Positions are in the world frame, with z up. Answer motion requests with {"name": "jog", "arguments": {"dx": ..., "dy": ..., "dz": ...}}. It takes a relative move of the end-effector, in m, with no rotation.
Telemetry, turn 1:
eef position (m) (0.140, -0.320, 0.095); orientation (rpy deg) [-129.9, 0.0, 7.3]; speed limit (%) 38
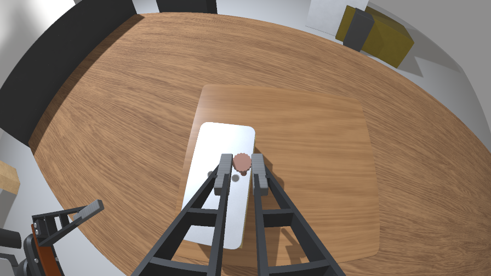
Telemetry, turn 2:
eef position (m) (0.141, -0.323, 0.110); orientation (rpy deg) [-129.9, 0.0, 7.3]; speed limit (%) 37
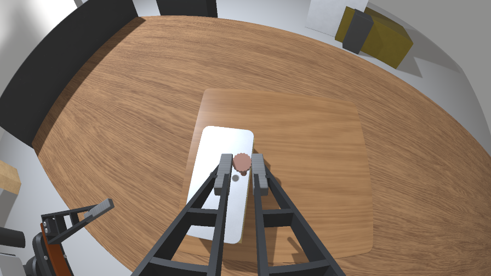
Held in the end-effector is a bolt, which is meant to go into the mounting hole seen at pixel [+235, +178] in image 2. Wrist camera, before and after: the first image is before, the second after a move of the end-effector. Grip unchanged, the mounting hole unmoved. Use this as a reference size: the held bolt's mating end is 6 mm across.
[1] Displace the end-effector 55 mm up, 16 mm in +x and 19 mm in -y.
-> {"name": "jog", "arguments": {"dx": 0.016, "dy": -0.019, "dz": 0.055}}
